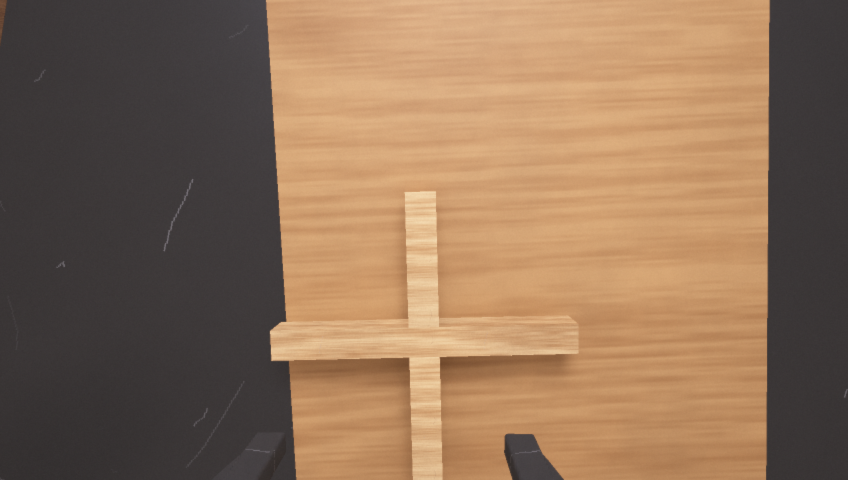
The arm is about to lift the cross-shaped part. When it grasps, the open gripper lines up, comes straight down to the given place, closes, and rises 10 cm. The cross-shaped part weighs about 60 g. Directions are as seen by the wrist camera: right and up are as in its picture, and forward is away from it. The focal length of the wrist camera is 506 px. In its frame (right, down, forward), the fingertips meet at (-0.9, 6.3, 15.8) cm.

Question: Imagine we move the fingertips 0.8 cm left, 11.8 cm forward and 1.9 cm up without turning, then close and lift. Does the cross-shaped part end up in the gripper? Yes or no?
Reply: No

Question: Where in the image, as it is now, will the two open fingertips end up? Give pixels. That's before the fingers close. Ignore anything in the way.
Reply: (330, 321) and (454, 321)

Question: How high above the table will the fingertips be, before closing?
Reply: 1.2 cm

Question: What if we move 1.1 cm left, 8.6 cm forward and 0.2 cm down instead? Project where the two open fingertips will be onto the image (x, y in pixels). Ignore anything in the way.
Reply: (311, 375) and (452, 376)

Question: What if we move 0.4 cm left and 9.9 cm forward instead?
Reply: (331, 364) and (464, 365)
